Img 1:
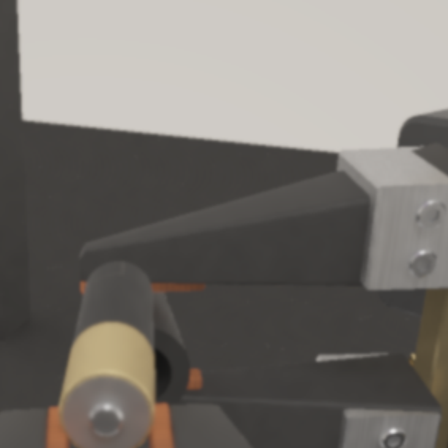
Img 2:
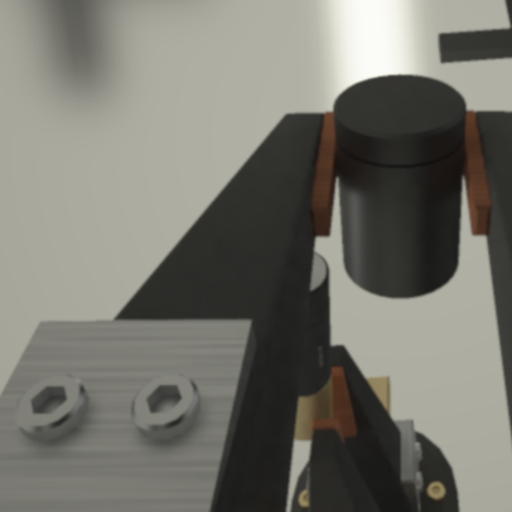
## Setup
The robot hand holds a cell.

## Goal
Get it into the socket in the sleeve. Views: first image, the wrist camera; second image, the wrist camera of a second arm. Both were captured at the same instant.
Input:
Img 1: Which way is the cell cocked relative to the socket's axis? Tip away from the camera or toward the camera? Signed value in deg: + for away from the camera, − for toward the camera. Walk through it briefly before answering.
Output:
Tip at (118, 294)
30 mm back along its center line: (111, 367)
If it were straight, that would be at (138, 379)
The difference has a component of 16.7 px toward the camera
At about 7.28 px/mm, that's 16.7 / 7.28 = 2.3 mm
Its tail end leans asin(2.3 / 30) = 4° that way, so its tip points away from the camera
Answer: 4
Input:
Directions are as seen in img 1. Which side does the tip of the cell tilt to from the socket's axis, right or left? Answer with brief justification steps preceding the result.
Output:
Tip at (118, 294)
30 mm back along its center line: (111, 367)
If it were straight, that would be at (138, 379)
The difference has a component of 23.9 px left
At about 8.09 px/mm, that's 23.9 / 8.09 = 3.0 mm
Its tail end leans asin(3.0 / 30) = 6° that way, so its tip points right
Answer: right
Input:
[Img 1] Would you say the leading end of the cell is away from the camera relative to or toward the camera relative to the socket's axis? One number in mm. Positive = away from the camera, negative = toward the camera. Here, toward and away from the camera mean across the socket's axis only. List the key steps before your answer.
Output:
Img 1: tip at (118, 294), socket at (138, 375)
Img 2: tip at (297, 270), socket at (401, 257)
Let g be the gap along the axis, d the offset away from img 1's camera, and s the offset to the right in img 1
s ≈ -0.2 mm
In img 1 it looks -12.9 mm out along the axis: 0.44 g + 0.9 d = -12.9
In img 2 it looks 2.0 mm out along the axis: 0.75 g + 0.13 d + 0.65 s = 2.0
Solving: g = 5.8 mm, d = -17.2 mm
Answer: -17.2
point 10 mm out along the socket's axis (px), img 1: (145, 402)
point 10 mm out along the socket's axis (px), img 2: (401, 304)
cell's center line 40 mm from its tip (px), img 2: (305, 406)
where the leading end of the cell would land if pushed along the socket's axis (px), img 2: (293, 243)
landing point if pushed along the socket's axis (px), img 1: (115, 281)
